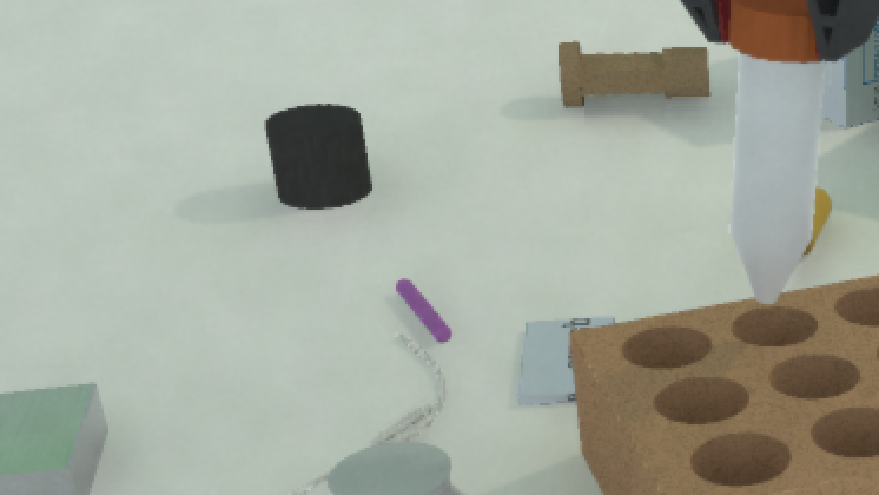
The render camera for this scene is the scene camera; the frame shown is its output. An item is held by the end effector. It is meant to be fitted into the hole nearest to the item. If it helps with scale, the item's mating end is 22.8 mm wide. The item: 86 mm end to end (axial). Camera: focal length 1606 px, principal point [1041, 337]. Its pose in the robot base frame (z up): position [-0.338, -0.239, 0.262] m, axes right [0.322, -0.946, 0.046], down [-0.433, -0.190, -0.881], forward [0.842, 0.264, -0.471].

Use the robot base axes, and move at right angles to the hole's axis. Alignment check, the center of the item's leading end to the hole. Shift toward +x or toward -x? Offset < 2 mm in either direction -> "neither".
+x

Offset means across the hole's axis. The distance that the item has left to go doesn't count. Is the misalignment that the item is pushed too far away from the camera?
No

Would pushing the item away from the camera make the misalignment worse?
No

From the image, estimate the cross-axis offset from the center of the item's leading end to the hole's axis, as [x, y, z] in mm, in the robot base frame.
[3.7, -0.4, 0.0]

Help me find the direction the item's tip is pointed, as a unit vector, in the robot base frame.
[-0.08, 0.06, -0.99]

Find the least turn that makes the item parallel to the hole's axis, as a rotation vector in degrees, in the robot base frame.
[-4, -5, 0]

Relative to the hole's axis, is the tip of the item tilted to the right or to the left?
left

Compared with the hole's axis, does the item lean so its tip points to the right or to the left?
left

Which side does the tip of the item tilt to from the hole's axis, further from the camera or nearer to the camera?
nearer

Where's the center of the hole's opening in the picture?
[774, 326]

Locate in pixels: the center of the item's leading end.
[766, 299]

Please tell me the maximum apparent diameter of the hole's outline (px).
87 px

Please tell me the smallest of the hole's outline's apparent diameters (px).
40 px

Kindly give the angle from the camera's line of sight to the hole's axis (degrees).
62.2°

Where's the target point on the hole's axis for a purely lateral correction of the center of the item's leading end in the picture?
[773, 294]
